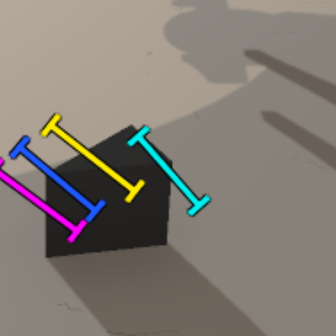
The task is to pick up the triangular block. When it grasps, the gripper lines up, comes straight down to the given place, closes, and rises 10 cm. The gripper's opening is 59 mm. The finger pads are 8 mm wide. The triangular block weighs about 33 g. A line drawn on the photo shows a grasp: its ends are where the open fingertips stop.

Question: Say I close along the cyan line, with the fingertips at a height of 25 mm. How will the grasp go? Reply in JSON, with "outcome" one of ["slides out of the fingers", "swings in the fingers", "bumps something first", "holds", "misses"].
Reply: {"outcome": "misses"}
